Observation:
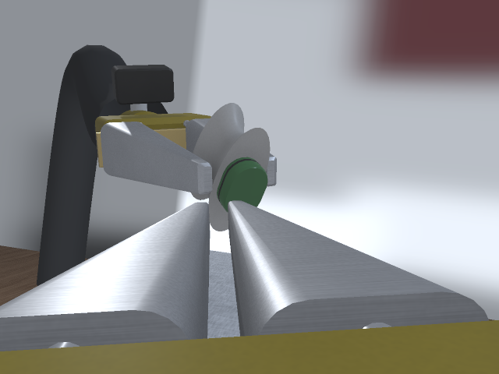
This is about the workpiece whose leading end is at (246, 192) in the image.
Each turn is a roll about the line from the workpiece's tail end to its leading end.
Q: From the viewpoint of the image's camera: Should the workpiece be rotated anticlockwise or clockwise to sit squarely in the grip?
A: Anticlockwise
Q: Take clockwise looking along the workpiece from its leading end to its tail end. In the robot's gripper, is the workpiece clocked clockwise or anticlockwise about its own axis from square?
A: Clockwise
